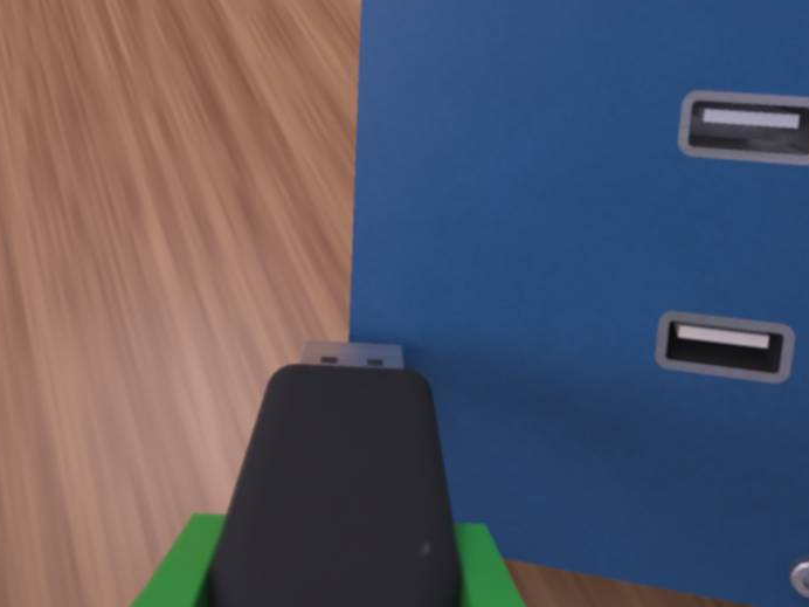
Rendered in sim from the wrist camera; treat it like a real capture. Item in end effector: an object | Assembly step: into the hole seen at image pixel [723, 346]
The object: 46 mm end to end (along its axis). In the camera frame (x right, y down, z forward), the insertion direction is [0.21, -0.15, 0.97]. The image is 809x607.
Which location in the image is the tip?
[352, 359]
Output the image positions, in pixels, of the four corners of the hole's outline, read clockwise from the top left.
[669, 319], [784, 333], [778, 374], [664, 359]
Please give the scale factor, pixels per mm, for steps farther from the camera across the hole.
8.3
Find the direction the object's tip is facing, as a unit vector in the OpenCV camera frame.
[-0.05, -0.15, 0.99]
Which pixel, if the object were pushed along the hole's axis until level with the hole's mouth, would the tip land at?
[359, 349]
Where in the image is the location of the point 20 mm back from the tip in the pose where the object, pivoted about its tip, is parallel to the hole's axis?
[292, 444]
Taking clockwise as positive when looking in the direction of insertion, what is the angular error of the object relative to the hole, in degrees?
2°
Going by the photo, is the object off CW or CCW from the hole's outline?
It's off 2° CW.
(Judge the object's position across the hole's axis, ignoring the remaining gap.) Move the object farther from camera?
No
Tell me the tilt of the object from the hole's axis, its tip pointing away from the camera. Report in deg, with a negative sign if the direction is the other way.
2
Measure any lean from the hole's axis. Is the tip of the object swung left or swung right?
It's swung left.
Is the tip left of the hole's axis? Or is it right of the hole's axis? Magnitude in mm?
42.5 mm left
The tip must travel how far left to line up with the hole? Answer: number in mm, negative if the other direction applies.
-42.5
